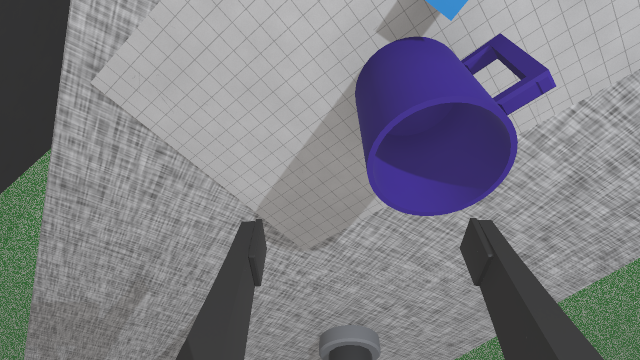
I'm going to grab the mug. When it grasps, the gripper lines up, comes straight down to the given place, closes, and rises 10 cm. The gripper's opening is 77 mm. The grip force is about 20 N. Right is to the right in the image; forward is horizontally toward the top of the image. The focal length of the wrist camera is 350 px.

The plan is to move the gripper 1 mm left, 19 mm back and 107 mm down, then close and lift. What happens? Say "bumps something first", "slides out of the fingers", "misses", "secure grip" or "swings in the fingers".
secure grip

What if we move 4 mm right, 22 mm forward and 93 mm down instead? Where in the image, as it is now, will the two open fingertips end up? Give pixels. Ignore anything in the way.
[290, 83] and [429, 81]

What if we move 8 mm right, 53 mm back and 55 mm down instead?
[298, 225] and [426, 225]
